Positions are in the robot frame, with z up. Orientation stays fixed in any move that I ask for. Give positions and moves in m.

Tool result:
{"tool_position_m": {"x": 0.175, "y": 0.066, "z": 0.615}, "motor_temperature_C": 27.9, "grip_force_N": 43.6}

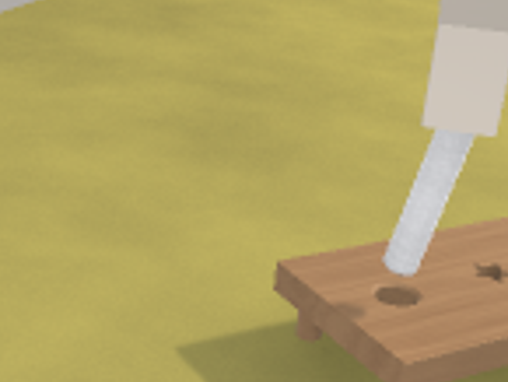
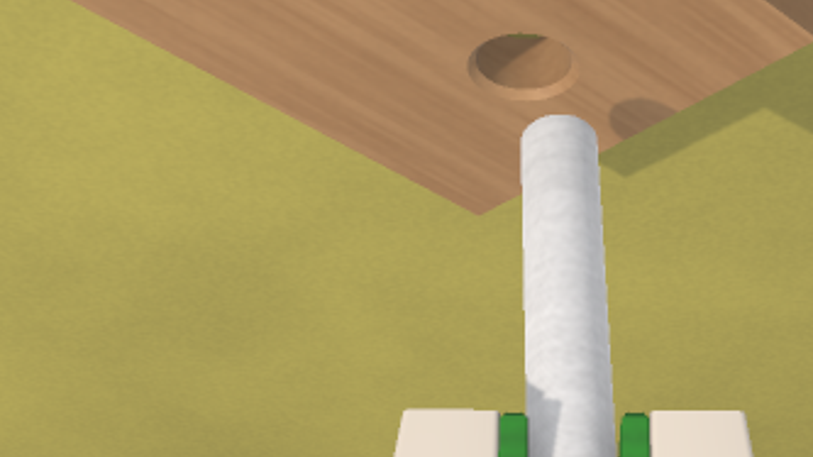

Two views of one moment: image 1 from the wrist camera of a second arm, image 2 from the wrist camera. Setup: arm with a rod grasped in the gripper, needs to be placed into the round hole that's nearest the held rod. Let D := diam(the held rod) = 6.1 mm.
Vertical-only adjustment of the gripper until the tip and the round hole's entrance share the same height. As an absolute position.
{"x": 0.175, "y": 0.066, "z": 0.608}
